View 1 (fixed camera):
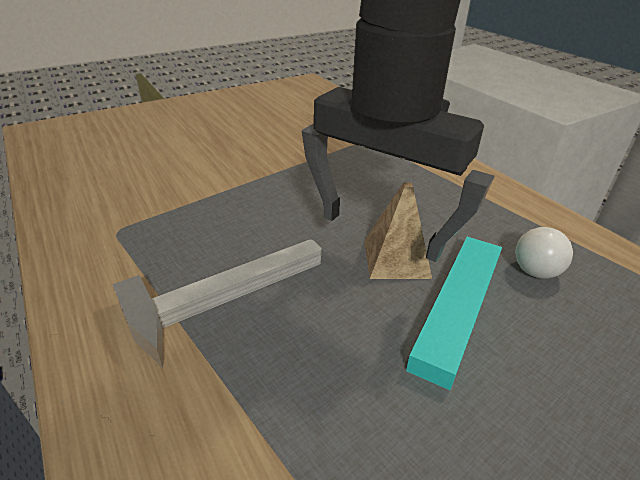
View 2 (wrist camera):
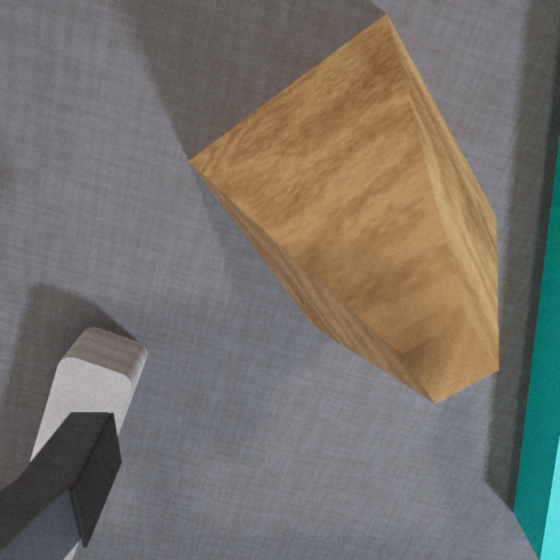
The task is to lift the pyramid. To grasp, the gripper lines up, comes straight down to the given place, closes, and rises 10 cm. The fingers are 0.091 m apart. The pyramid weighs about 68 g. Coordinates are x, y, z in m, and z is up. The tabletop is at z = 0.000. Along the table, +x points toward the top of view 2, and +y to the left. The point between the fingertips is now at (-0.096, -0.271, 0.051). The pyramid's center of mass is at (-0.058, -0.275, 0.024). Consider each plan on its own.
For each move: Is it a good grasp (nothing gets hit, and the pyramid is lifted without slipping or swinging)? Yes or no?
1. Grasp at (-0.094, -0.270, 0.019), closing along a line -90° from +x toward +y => No
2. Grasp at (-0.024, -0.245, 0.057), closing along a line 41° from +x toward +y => No
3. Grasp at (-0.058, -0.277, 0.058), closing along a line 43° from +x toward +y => Yes
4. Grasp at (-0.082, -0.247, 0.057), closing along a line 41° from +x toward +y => No
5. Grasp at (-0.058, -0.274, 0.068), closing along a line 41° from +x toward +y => Yes
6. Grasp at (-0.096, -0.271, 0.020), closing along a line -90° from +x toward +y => No
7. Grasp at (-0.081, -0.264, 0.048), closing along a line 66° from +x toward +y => No
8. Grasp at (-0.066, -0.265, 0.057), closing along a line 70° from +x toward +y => No
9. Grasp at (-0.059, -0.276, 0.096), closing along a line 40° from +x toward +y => No
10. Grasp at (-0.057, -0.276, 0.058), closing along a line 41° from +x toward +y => Yes
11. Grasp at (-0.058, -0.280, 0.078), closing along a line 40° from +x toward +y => Yes
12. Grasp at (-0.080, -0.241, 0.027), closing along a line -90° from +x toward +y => No
